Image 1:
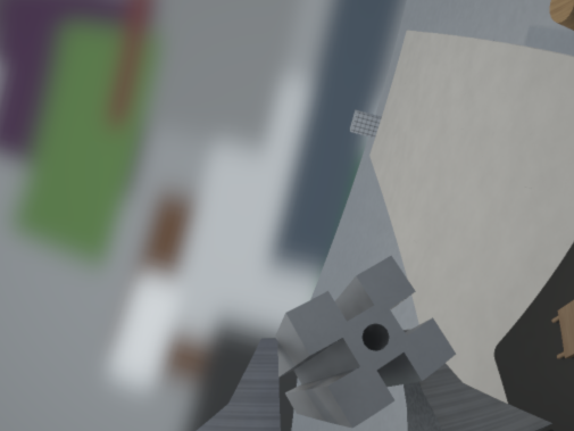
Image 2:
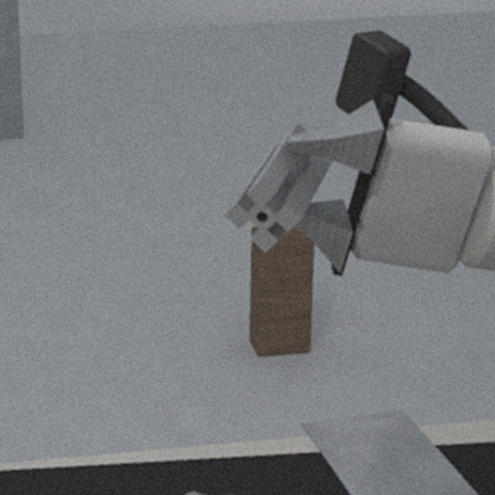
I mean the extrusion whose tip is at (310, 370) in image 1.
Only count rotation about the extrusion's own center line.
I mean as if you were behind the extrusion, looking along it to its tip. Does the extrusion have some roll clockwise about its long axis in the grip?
no
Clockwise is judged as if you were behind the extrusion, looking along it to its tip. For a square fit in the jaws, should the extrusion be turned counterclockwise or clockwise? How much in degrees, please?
clockwise, 26.9 degrees
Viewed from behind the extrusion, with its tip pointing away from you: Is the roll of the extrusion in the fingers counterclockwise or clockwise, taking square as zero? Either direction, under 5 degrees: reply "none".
counterclockwise
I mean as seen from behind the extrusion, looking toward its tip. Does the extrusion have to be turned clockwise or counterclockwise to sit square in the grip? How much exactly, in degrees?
clockwise, 26.9 degrees
